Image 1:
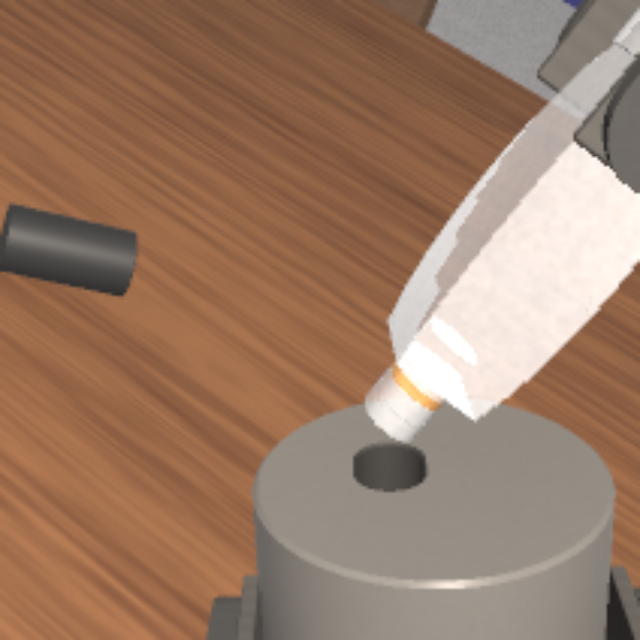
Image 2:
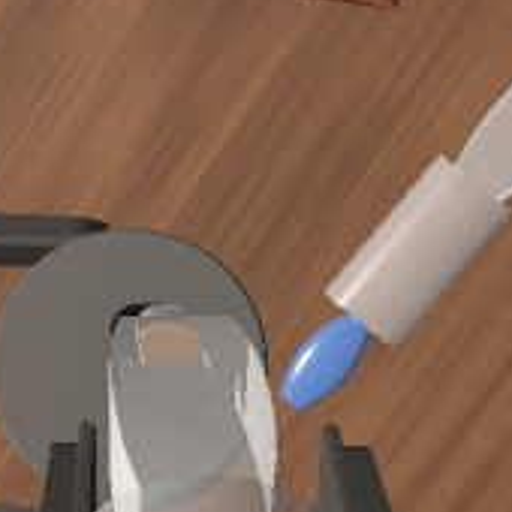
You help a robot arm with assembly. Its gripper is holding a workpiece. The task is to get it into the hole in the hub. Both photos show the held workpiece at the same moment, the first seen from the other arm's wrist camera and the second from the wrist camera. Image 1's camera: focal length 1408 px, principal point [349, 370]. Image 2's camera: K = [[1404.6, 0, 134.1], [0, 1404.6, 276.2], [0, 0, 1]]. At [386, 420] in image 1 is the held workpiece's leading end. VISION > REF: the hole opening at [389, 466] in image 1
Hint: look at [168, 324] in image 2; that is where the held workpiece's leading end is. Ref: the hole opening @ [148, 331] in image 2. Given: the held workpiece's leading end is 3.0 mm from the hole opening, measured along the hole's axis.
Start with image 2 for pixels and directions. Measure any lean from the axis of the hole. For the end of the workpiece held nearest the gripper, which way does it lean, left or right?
right
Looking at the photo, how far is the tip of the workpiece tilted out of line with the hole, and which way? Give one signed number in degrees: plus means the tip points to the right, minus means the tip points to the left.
-5°
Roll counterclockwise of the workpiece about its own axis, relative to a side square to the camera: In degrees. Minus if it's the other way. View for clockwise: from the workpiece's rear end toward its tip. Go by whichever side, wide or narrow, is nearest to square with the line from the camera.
-11
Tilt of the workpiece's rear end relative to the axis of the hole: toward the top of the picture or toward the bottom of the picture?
Down
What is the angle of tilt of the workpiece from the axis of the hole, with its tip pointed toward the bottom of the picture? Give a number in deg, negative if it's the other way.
-39
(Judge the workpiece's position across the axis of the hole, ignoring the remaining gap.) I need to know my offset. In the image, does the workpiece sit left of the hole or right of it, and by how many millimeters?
Right of it, 2 mm
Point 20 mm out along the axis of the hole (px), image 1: [386, 229]
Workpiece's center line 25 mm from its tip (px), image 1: [592, 174]
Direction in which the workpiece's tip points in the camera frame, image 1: [-0.61, 0.75, 0.26]
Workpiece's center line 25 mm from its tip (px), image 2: [193, 466]
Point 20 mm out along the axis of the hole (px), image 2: [141, 287]
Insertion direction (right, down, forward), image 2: [0.04, 0.23, 0.97]
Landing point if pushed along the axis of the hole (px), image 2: [168, 329]
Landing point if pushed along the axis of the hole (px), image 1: [387, 453]
